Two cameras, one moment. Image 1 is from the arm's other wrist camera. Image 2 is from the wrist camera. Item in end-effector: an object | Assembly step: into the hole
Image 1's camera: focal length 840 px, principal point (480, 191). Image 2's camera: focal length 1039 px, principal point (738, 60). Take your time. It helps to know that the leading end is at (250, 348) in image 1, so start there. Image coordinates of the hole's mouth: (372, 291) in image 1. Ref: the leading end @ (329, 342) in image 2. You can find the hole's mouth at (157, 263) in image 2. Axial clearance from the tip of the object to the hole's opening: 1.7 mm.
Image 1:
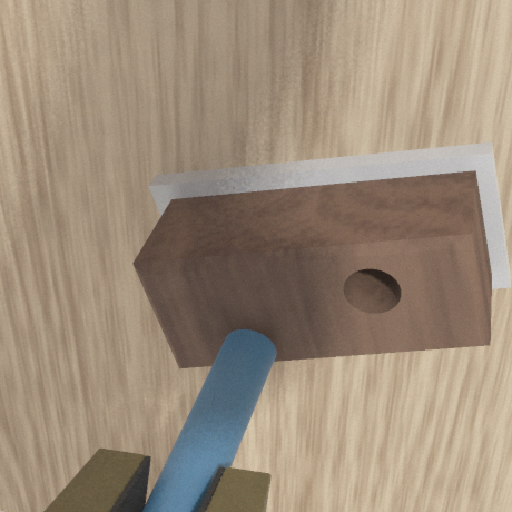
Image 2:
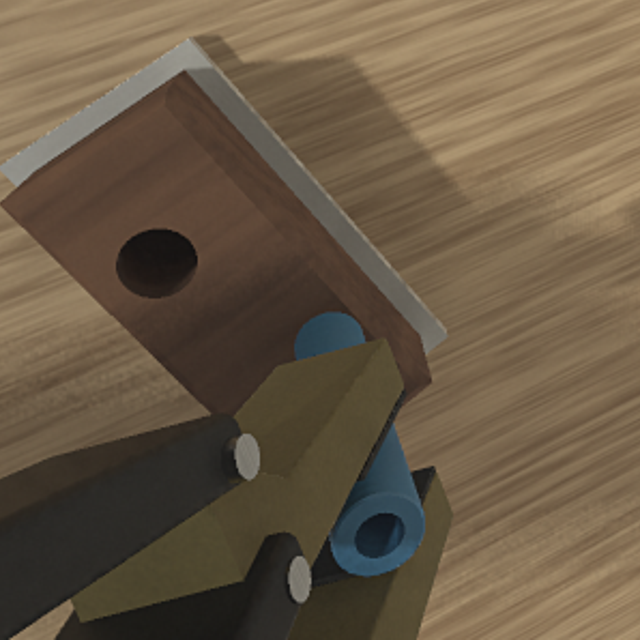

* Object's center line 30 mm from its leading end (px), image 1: (199, 462)
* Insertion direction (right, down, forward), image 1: [0.03, -0.55, 0.84]
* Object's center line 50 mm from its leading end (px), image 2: (367, 486)
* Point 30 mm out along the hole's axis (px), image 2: (129, 326)
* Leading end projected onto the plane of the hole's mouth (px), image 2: (329, 339)
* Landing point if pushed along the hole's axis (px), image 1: (252, 343)

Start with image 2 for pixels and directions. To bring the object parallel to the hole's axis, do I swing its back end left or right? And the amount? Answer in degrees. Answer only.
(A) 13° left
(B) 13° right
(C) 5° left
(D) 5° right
C

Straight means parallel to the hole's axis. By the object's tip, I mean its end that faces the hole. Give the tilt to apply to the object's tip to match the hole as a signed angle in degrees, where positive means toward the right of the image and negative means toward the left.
+5°

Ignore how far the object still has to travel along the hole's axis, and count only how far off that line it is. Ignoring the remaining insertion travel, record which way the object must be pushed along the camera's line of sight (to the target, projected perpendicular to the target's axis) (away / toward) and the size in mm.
Toward, 11.9 mm

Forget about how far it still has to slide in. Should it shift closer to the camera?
Yes

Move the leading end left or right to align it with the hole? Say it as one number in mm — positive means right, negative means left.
-29.8

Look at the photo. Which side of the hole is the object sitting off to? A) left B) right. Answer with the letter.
B

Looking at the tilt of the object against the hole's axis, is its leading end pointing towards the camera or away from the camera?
Towards

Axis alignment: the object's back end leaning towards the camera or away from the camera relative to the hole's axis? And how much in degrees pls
Away, 2°

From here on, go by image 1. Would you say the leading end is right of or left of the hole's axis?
Left
